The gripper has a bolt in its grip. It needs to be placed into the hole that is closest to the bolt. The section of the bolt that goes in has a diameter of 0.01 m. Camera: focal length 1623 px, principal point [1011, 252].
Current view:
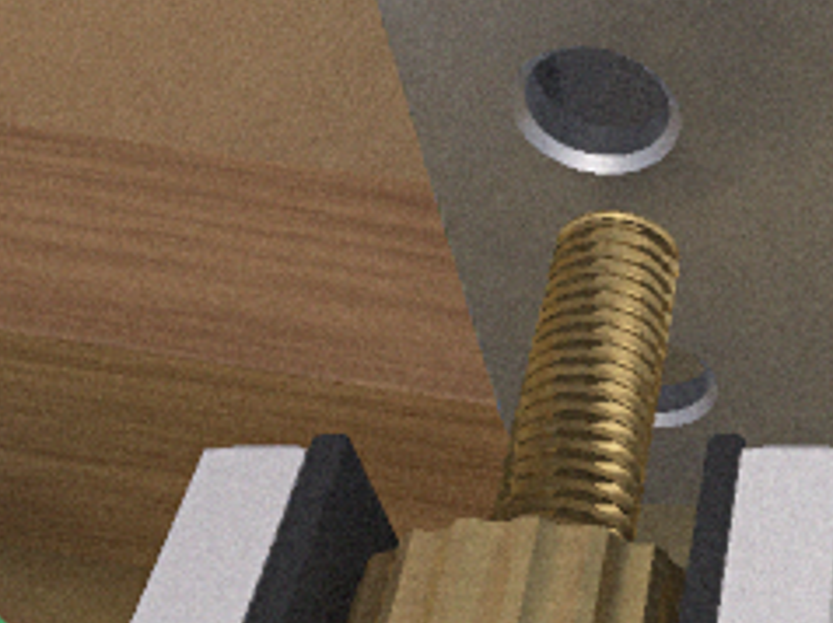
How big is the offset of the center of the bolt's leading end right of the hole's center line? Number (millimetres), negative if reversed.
4.3

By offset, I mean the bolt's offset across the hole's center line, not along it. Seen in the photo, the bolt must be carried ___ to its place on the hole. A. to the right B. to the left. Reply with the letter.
B

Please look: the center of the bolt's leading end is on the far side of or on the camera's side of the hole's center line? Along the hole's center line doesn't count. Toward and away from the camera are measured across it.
Far side

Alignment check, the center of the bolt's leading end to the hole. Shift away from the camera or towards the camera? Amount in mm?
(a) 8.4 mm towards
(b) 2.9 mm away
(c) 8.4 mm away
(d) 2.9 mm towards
a

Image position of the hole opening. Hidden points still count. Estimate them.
[595, 112]

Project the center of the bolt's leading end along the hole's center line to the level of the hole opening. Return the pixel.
[631, 198]

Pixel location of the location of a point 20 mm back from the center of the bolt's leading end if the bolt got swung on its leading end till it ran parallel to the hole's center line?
[572, 451]

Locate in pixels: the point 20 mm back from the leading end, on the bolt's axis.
[577, 458]

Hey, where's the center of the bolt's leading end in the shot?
[619, 248]

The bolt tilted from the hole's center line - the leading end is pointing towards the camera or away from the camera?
Towards

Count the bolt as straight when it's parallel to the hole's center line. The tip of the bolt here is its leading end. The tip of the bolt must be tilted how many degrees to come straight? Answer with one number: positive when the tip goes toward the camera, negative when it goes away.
-1.9°

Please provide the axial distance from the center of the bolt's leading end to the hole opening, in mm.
5.7

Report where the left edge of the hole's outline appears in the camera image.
[522, 93]

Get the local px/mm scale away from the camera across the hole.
9.4
